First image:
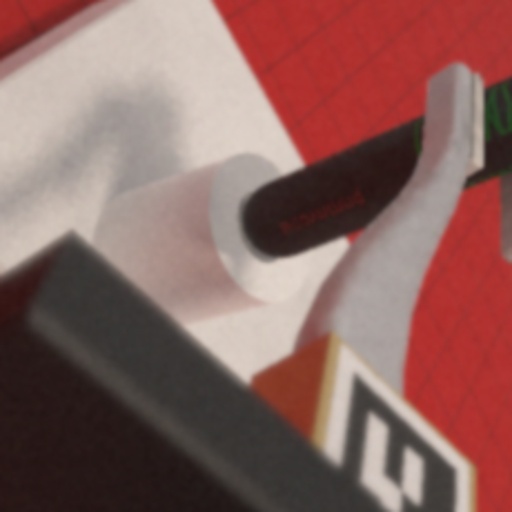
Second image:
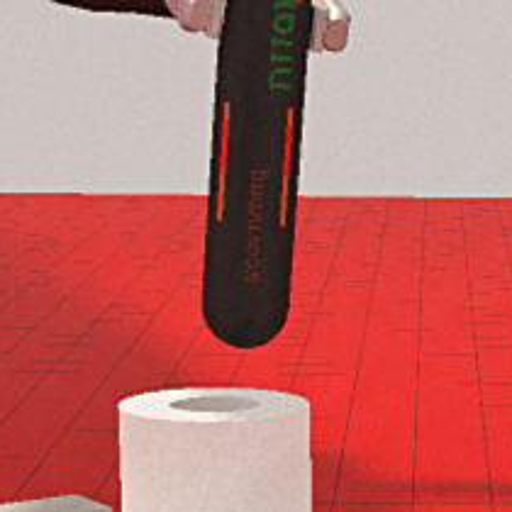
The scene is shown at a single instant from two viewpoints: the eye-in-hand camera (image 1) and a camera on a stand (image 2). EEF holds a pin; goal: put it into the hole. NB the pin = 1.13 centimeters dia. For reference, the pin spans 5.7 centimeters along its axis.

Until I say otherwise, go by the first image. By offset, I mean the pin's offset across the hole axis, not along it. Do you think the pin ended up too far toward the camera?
Yes
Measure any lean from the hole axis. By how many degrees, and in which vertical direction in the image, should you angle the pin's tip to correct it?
4.4° up
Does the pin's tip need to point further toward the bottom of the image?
No
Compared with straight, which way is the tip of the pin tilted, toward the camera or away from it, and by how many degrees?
Away from the camera, 2.7°
